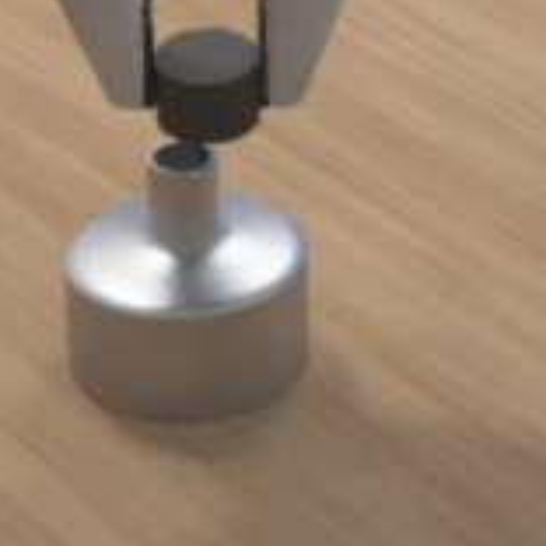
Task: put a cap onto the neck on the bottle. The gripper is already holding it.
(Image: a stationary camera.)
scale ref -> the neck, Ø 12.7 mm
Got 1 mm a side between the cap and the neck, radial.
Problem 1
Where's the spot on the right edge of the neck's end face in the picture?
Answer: (217,154)

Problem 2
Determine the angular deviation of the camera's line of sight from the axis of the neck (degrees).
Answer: 60

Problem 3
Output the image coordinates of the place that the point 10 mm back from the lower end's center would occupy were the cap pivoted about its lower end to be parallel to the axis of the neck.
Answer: (206,66)

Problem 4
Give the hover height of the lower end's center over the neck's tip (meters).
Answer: 0.0066

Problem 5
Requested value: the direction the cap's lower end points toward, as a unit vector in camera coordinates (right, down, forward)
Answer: [-0.02, 0.88, 0.47]

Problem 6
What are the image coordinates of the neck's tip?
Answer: (181,155)

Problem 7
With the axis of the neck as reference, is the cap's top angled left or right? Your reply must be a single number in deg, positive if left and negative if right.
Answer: 0

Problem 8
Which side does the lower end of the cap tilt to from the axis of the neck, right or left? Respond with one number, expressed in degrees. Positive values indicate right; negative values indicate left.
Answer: 0

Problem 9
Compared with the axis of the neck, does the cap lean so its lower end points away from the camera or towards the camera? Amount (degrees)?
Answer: 4 degrees away

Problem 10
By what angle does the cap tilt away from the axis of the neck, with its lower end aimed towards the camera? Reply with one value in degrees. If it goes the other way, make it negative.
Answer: -4

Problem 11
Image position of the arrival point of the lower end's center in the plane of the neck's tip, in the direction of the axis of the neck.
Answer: (209,149)

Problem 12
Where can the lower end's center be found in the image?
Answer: (208,116)

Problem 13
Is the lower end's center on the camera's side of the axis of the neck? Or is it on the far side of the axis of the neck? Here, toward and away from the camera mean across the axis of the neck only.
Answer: far side

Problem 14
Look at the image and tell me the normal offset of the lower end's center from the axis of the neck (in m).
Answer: 0.0052
